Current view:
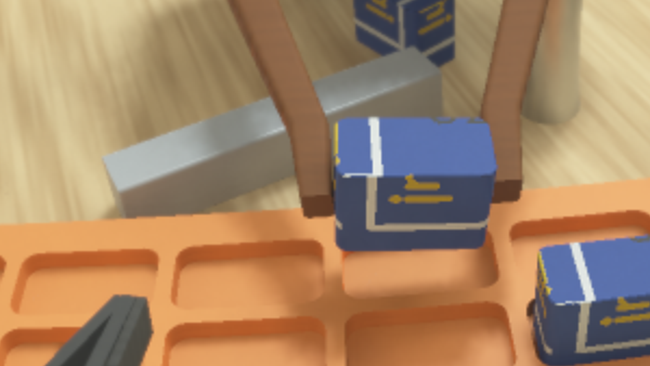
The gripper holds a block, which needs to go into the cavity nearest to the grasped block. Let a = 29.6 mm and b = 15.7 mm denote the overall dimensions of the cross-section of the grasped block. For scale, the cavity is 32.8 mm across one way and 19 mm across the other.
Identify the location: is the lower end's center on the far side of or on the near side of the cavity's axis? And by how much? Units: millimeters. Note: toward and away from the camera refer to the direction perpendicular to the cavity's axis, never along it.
near side, 2.7 mm
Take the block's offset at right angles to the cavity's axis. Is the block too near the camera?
Yes
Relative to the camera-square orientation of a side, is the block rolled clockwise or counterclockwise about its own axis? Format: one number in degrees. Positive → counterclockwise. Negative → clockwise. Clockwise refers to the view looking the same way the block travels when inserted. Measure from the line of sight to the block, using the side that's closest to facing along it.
8
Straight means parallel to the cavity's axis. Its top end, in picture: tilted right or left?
right
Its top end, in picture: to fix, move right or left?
left
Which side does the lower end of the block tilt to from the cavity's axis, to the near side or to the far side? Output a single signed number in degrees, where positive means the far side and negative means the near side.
5
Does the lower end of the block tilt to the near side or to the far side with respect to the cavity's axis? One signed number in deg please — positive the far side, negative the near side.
5
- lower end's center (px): (408, 221)
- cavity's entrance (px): (419, 261)
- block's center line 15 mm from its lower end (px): (412, 169)
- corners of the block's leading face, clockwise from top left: (333, 193), (476, 192), (486, 249), (335, 252)
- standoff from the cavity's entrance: 14.3 mm
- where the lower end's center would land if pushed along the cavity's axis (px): (411, 270)
